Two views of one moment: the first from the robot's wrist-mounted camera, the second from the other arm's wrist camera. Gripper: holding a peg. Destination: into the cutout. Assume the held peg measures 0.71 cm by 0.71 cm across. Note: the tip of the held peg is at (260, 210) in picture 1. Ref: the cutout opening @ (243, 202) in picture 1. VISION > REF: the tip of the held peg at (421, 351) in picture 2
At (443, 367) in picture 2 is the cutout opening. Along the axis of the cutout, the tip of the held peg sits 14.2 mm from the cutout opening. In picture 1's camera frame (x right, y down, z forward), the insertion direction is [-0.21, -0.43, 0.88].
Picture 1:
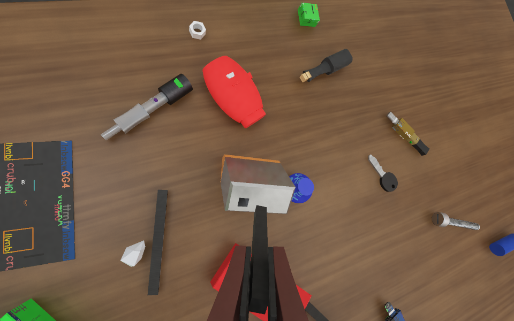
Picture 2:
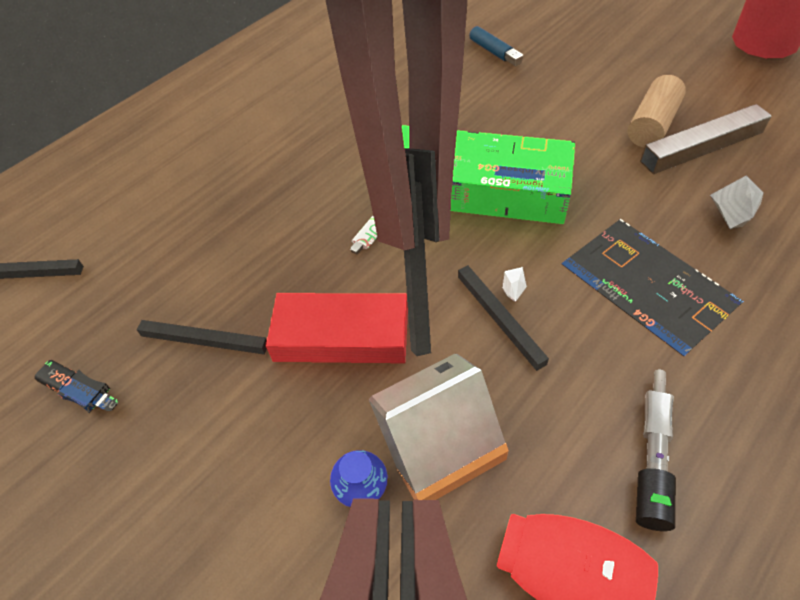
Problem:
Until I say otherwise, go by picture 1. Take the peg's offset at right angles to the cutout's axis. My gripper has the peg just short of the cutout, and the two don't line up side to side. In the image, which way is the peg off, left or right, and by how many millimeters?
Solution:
Right, 9.5 mm
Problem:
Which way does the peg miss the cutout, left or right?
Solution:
right
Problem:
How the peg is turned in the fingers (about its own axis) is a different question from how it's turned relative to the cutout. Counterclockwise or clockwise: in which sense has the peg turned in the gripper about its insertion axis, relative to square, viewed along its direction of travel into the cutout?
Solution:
Clockwise
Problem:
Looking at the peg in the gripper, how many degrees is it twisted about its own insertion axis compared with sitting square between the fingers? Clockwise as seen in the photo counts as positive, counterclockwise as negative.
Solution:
12°
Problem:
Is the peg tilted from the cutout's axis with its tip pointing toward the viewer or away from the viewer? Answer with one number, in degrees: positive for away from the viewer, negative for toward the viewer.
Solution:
11
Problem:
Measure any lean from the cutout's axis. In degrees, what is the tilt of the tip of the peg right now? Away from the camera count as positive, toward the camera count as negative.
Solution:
+11°
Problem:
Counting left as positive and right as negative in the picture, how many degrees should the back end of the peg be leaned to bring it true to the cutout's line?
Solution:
-10°
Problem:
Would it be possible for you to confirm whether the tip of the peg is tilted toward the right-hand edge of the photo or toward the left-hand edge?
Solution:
It is tilted toward the right-hand edge.
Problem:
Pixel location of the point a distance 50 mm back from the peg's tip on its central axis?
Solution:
(259, 261)
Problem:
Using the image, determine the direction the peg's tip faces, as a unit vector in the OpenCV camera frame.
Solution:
[0.01, -0.32, 0.95]
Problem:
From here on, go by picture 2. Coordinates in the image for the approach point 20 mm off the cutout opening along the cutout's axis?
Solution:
(430, 330)
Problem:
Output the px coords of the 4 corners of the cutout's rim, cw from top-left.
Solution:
(433, 368), (447, 361), (453, 366), (440, 373)
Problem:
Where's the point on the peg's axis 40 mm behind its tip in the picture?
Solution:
(415, 267)
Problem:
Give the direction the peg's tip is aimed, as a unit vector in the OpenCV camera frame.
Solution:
[0.07, 0.94, 0.34]
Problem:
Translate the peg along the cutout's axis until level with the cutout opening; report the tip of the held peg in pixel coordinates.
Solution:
(430, 378)
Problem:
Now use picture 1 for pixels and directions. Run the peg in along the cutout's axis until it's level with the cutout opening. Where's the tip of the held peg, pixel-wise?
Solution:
(256, 198)
